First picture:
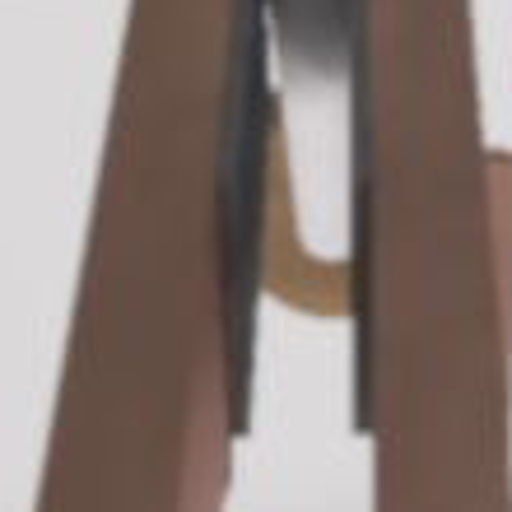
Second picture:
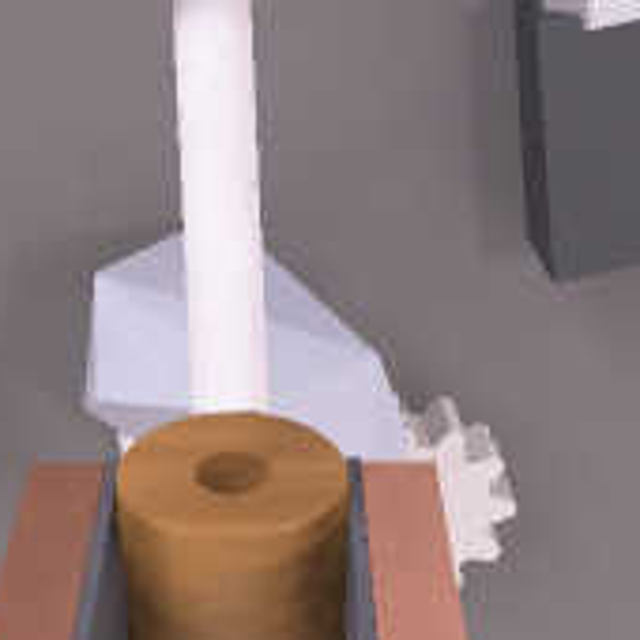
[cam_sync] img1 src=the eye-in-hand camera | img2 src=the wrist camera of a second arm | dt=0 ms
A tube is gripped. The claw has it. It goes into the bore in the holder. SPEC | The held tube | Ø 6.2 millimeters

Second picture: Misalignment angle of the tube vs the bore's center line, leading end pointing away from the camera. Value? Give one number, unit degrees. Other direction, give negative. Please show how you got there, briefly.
If it were straight, the tube would be seen about 59° from end-on
It's seen about 92° from end-on
Its back end leans 92 - 59 = 33° away from the camera, so its leading end points towards the camera
So: -33
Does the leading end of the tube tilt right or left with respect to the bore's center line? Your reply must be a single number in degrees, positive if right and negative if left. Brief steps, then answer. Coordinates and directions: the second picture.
Leading end at (230, 412)
30 mm back along its center line: (213, 34)
If it were straight, that would be at (220, 44)
The difference has a component of 7.9 px left
At about 13.38 px/mm, that's 7.9 / 13.38 = 0.6 mm
Its back end leans asin(0.6 / 30) = 1° that way, so its leading end points right
So: 1
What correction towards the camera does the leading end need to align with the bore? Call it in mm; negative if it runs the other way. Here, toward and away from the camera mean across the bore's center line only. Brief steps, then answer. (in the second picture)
Leading end at (230, 412), bore at (232, 472)
Gap along the axis ≈ 5.9 mm
Pushed straight in, it lands at (232, 473)
Its miss has a component of 0.6 px towards the camera
Scale that way ≈ 6.62 px/mm
Offset = 0.6 / 6.62 = 0.1 mm
So: -0.1
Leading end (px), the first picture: (333, 228)
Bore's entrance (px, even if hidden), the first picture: (334, 216)
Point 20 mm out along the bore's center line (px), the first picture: (328, 255)
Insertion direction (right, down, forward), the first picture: [-0.06, -0.10, 0.99]
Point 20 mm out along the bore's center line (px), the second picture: (226, 251)
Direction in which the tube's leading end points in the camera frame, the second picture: [0.04, 1.00, 0.08]
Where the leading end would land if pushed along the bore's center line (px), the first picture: (334, 217)
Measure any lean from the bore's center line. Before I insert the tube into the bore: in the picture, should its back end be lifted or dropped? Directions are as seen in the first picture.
Dropped
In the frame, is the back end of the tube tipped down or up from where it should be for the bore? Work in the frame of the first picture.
up
